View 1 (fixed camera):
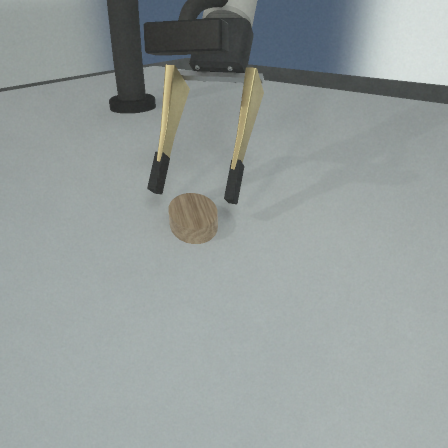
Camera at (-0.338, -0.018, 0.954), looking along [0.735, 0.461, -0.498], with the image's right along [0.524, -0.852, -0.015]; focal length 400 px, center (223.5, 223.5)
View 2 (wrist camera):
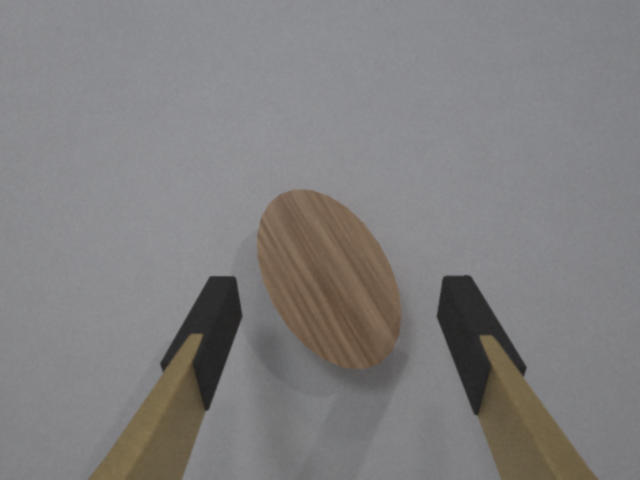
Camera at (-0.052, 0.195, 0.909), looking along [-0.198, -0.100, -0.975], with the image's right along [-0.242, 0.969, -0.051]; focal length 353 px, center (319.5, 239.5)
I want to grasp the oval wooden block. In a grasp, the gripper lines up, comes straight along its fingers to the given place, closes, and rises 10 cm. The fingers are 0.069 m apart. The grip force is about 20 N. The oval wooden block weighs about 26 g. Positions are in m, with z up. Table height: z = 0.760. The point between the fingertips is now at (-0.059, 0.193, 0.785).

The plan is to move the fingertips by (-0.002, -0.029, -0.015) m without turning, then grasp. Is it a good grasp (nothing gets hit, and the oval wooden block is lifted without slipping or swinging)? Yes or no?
No

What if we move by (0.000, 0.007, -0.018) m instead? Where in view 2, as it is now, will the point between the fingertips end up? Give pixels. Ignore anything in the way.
(355, 304)
